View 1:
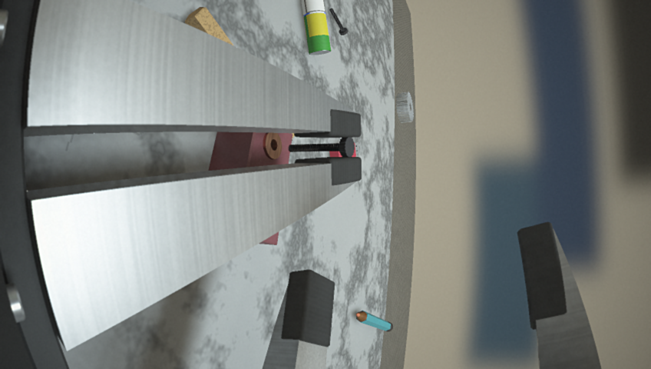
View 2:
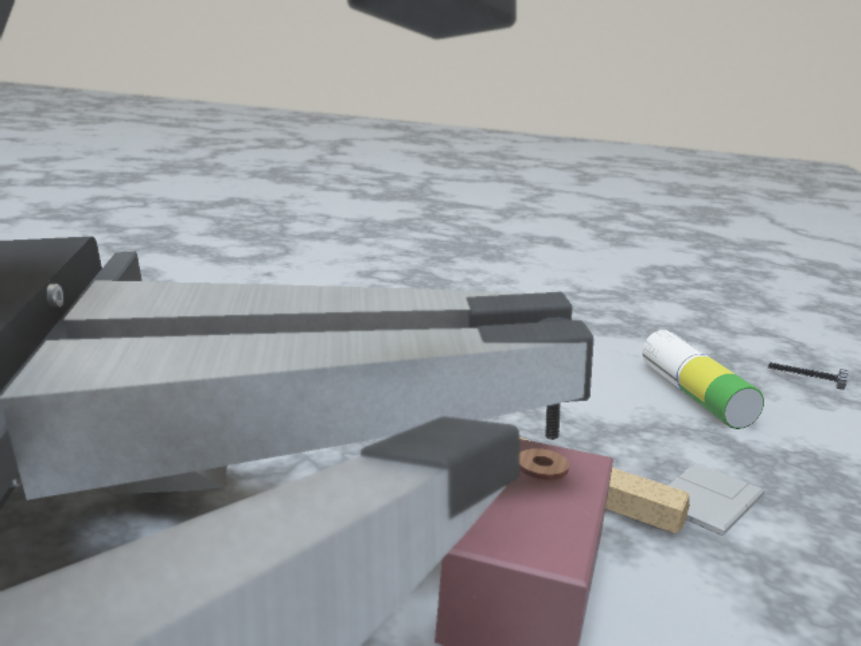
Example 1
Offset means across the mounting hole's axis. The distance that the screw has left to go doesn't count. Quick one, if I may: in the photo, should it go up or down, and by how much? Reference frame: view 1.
Up, 2.0 mm

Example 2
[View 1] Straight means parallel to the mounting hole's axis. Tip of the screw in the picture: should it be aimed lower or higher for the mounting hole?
lower

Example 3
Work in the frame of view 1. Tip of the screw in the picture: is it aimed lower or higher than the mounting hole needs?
higher

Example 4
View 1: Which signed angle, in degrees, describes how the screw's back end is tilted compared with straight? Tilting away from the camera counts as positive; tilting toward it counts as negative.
-6°
